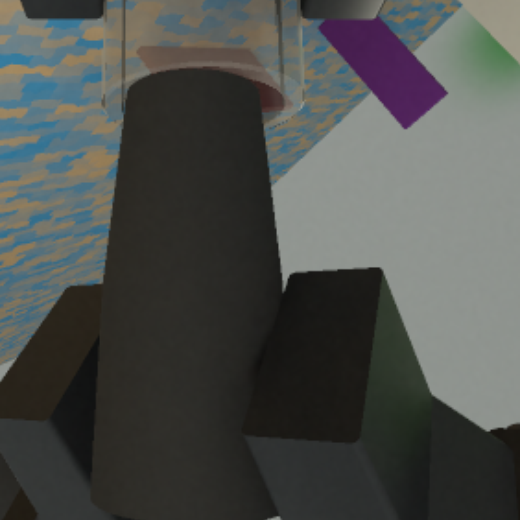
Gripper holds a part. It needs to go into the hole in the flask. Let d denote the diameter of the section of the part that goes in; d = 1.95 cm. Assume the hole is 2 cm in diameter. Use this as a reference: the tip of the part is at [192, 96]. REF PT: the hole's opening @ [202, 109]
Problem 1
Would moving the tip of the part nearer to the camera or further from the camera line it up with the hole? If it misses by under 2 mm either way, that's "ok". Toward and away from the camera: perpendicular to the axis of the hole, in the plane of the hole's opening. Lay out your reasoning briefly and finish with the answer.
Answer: Leading end at [192, 96], hole at [202, 109]
Gap along the axis ≈ 0.3 mm
Pushed straight in, it lands at [192, 94]
Its miss has a component of 14.6 px nearer to the camera
Scale that way ≈ 3.19 px/mm
Offset = 14.6 / 3.19 = 4.6 mm
Answer: Further
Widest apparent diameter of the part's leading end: 133 px
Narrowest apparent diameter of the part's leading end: 51 px
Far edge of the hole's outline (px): [202, 135]
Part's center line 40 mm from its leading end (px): [191, 461]
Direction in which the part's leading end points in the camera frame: [0.01, -0.98, 0.20]
